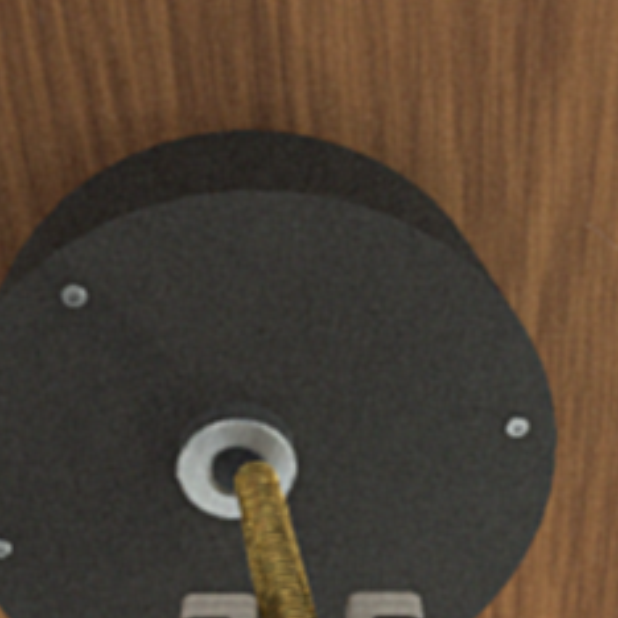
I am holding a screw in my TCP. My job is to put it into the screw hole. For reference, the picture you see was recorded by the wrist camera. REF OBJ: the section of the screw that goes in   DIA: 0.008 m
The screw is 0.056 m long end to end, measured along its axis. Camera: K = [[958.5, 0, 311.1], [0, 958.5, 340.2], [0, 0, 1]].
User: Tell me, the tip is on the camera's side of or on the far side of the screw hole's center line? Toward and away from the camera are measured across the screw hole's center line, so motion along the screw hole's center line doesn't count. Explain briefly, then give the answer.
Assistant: Tip at (256, 479), screw hole at (237, 471)
Gap along the axis ≈ 1.5 mm
Pushed straight in, it lands at (255, 475)
Its miss has a component of 4.5 px away from the camera
Scale that way ≈ 4.64 px/mm
Offset = 4.5 / 4.64 = 1.0 mm
So: Far side

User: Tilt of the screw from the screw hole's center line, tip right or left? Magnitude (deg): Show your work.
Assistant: Tip at (256, 479)
30 mm back along its center line: (278, 578)
If it were straight, that would be at (262, 593)
The difference has a component of 16.6 px right
At about 6.66 px/mm, that's 16.6 / 6.66 = 2.5 mm
Its rear end leans asin(2.5 / 30) = 5° that way, so its tip points left
So: Left, 5 deg

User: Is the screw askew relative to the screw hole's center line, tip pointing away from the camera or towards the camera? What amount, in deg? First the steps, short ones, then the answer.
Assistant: If it were straight, the screw would be seen about 35° from end-on
It's seen about 30° from end-on
Its rear end leans 35 - 30 = 5° towards the camera, so its tip points away from the camera
So: Away, 5 deg
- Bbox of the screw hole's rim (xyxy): [210, 449, 263, 493]
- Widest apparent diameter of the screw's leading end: 43 px
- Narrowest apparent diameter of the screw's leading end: 37 px
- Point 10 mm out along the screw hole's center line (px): (238, 504)
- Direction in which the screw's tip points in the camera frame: [-0.17, -0.36, 0.92]
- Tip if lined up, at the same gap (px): (237, 476)
